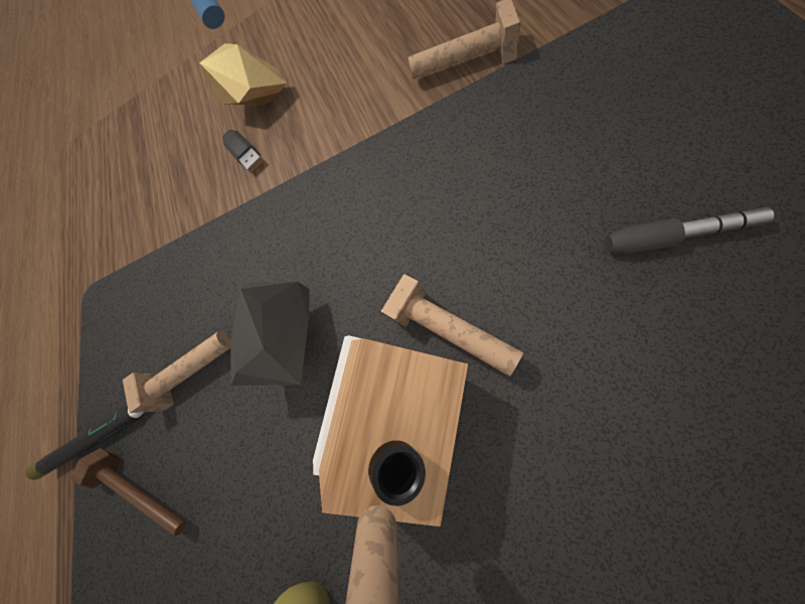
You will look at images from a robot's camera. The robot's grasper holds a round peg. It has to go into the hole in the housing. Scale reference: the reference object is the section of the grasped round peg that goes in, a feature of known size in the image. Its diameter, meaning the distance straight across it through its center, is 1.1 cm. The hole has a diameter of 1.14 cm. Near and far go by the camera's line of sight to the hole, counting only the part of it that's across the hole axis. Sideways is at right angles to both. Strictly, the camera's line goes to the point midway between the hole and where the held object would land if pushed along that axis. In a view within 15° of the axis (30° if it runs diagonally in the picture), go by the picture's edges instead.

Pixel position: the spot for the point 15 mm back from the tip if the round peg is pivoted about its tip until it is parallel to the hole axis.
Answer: (390, 561)
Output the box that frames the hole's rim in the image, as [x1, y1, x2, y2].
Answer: [380, 455, 417, 496]
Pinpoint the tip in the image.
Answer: (377, 525)
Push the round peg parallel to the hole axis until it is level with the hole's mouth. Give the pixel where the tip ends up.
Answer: (375, 522)
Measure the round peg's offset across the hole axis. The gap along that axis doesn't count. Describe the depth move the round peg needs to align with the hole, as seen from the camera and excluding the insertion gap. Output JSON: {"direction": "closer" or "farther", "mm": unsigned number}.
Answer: {"direction": "closer", "mm": 6.9}
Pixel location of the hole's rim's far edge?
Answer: (408, 492)
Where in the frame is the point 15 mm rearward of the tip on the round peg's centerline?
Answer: (374, 571)
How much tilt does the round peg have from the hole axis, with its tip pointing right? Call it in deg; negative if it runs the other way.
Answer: +16.5
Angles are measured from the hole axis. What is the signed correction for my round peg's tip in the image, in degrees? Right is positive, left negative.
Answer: -16.5°
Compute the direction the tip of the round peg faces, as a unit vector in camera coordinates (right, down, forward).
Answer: [-0.01, 0.02, 1.00]
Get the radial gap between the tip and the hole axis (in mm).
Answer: 13.7
